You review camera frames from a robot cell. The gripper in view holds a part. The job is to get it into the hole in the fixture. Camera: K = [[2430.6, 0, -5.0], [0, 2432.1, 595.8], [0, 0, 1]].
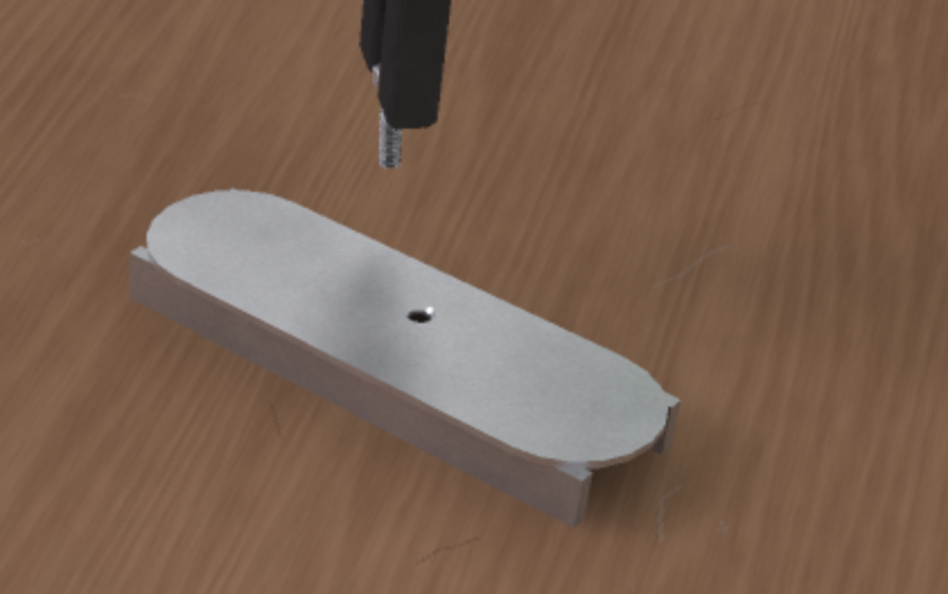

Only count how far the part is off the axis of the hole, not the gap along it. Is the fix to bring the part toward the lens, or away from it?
Toward the lens, 30.7 mm.

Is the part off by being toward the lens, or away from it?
Away from the lens, 30.7 mm.

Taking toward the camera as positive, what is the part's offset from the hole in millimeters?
-30.7 mm

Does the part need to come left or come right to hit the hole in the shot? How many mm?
Right, 8.4 mm
